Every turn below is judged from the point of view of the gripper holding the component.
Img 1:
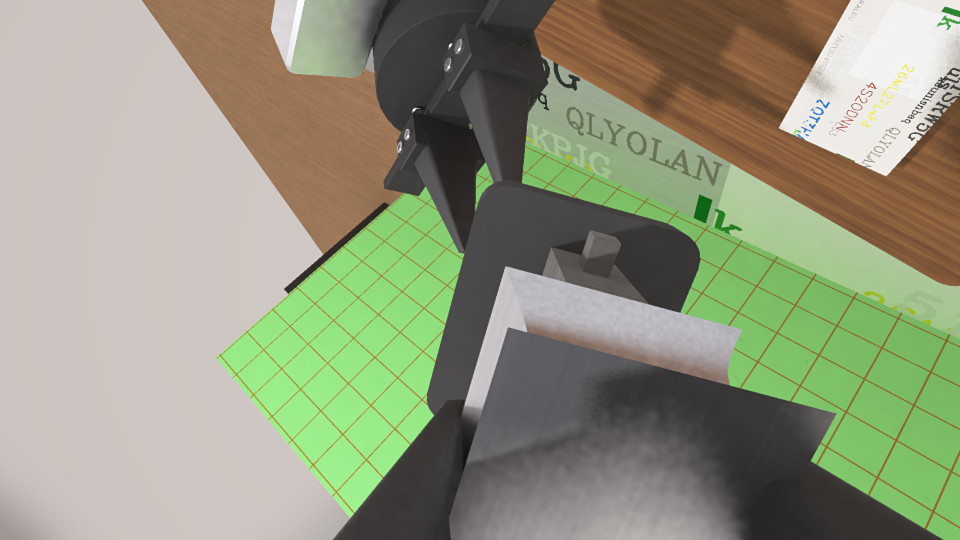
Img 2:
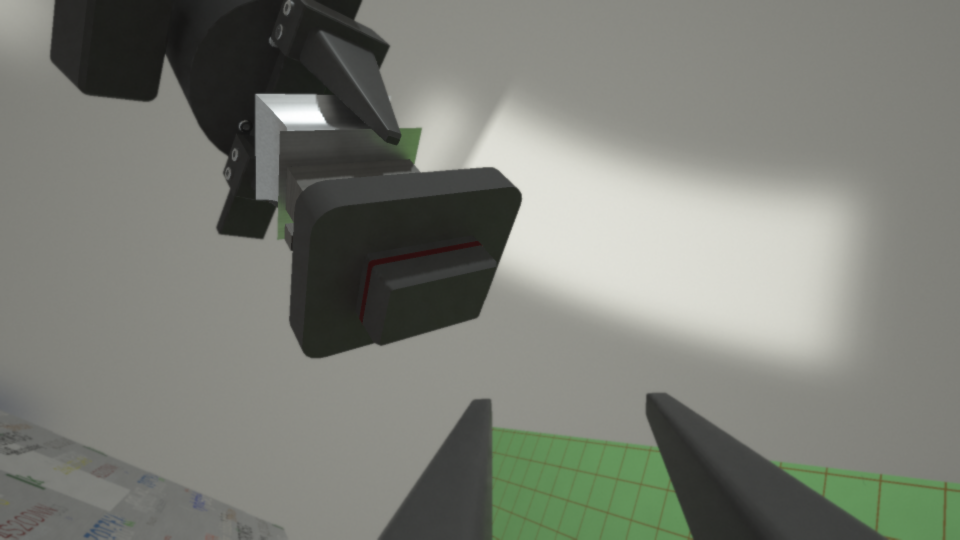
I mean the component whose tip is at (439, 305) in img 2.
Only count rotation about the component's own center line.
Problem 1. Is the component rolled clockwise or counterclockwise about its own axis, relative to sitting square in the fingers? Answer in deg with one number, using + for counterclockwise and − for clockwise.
-18
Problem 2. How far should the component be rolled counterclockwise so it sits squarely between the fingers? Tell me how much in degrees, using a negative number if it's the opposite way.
18
